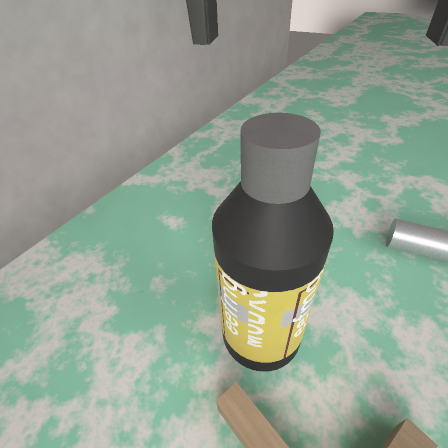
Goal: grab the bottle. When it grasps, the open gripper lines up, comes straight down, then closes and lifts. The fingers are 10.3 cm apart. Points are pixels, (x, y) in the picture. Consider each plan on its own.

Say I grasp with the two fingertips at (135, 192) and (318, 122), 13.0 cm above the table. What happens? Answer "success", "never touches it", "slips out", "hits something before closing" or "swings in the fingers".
never touches it

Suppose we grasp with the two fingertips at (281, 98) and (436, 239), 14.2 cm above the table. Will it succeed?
No.

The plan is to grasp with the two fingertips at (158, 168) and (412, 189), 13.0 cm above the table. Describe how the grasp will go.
It's held firmly, and lifts cleanly.

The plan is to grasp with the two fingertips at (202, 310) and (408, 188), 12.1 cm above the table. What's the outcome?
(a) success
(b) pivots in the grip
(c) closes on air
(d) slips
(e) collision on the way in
c

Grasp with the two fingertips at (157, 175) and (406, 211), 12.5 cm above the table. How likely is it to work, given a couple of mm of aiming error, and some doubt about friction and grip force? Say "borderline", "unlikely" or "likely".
likely

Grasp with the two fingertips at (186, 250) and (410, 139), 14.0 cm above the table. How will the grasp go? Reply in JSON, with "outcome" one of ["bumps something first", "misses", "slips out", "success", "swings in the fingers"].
{"outcome": "slips out"}
